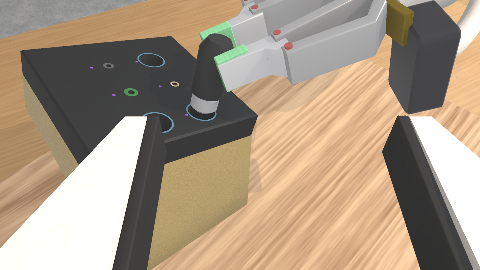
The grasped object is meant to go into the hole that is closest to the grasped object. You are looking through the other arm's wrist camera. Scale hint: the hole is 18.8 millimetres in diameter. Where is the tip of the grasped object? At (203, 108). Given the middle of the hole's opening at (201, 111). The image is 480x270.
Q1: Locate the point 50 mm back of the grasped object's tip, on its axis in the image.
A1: (219, 41)
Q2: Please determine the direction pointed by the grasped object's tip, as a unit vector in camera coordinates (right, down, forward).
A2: [-0.25, 0.76, 0.60]
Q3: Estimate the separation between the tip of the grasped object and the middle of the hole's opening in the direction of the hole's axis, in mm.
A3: 2.4 mm
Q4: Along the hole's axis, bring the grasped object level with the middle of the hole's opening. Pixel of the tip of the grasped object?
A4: (202, 111)
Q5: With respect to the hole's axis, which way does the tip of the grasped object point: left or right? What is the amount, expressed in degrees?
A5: 0 degrees
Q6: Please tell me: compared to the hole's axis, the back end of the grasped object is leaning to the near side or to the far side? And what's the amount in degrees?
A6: 0 degrees
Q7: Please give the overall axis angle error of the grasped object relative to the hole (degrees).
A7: 0 degrees
